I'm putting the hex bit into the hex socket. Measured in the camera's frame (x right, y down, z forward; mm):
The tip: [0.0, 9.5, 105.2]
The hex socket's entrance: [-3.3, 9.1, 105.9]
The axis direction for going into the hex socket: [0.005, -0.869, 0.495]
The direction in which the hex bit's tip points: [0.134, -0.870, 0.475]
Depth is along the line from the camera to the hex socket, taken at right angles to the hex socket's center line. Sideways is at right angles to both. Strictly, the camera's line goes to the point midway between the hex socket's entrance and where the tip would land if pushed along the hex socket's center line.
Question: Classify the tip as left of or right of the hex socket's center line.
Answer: right
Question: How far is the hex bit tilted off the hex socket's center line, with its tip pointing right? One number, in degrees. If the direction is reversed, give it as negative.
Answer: 7.4
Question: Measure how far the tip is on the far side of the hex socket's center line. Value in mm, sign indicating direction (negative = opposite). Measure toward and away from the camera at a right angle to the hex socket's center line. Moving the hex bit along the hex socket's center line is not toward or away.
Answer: -0.4
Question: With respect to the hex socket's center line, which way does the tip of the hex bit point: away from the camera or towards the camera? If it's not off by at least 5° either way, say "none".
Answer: none
